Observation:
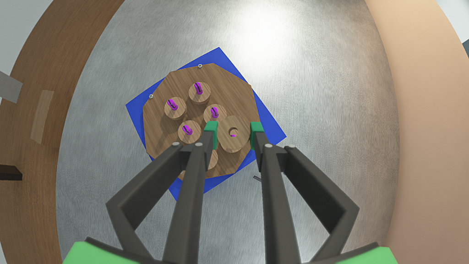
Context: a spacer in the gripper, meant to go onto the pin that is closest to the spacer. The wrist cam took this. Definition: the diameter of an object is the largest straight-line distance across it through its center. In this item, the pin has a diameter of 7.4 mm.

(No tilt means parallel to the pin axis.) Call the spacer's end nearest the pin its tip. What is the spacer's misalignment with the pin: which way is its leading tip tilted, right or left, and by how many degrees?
Right, 9 degrees

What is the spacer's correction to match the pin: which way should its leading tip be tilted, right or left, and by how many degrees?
Left, 9 degrees
